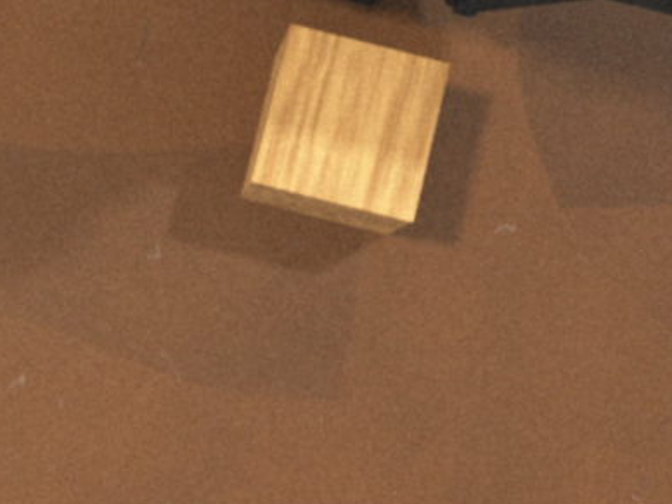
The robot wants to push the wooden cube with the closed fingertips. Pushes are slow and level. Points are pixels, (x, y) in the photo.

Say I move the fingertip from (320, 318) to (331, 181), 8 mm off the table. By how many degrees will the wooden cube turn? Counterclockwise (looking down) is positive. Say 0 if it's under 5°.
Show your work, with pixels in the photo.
In the photo, it goes mostly up.
The center of mass is at (340, 133). Projected to the push's height, it's at (336, 138).
The push's line passes through the center of mass.
Pushing up, through the center of mass, slides it with almost no turn.
Answer: 0
